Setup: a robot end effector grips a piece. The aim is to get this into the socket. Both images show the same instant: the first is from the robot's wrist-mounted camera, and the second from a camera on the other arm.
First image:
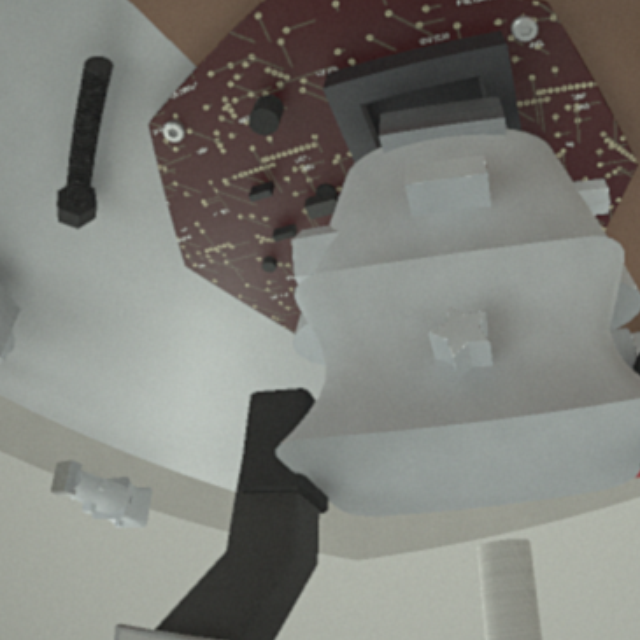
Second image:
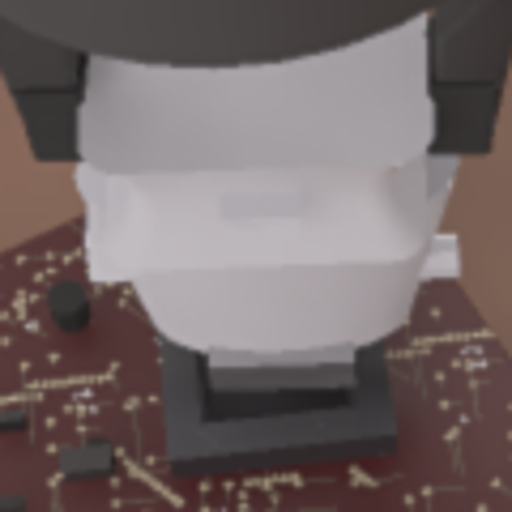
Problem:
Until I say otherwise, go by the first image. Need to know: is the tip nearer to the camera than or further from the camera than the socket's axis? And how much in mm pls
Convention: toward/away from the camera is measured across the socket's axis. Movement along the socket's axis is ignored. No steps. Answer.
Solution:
1 mm nearer
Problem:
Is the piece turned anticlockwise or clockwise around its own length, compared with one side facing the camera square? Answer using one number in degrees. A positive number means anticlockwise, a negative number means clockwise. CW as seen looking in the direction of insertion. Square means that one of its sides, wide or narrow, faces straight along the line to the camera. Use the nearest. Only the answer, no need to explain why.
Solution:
2
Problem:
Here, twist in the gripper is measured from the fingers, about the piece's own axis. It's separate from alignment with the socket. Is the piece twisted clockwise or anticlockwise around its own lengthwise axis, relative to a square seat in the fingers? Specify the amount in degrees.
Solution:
2° anticlockwise
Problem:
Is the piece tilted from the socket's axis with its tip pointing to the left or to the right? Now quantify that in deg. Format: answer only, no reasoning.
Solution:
0°
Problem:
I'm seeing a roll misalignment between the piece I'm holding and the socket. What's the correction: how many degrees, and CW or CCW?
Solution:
5° CCW
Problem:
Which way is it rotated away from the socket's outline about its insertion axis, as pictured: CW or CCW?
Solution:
CW
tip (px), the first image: (446, 148)
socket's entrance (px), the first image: (434, 138)
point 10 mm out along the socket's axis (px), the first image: (437, 163)
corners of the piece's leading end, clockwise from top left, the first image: (384, 113), (494, 96), (501, 181), (404, 195)
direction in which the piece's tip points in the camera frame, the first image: [-0.06, -0.79, 0.60]
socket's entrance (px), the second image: (271, 347)
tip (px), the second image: (283, 330)
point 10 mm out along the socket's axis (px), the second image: (268, 319)
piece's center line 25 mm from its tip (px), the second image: (275, 254)
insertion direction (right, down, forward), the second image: [0.05, 0.45, 0.89]
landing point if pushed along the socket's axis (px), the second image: (285, 345)
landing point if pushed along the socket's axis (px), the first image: (445, 135)
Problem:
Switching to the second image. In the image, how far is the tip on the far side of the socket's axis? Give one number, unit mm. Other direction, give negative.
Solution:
0
